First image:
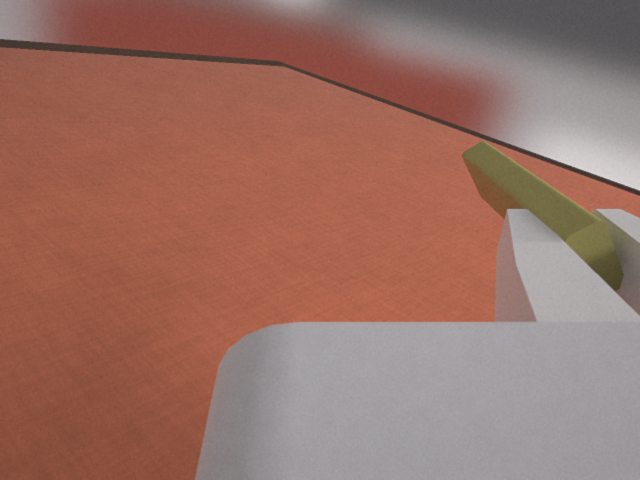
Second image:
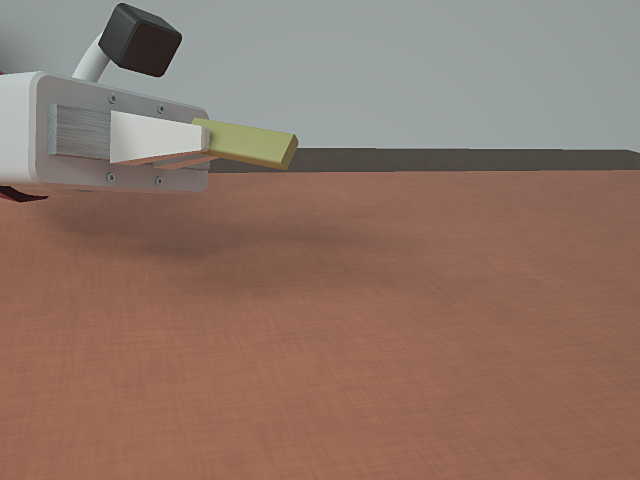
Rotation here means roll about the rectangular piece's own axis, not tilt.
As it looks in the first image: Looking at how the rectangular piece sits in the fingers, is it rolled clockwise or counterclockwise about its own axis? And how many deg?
31 degrees counterclockwise
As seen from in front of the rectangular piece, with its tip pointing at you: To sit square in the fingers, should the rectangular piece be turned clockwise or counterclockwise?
Counterclockwise
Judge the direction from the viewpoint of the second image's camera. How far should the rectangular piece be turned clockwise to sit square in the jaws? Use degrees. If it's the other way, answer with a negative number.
-31
